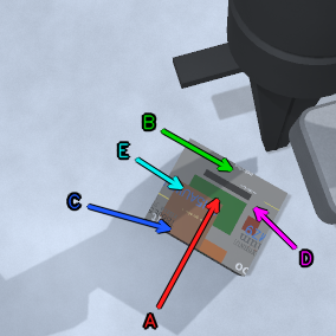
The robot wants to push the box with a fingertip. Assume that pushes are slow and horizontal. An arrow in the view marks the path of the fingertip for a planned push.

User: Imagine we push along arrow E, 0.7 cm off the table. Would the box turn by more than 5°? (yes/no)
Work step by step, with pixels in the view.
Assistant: The push goes from (137, 159) to (180, 187).
In the view, it goes mostly right.
The center of mass is at (214, 207).
The push's line passes through the center of mass.
Pushing right, through the center of mass, slides it with almost no turn.
Answer: no
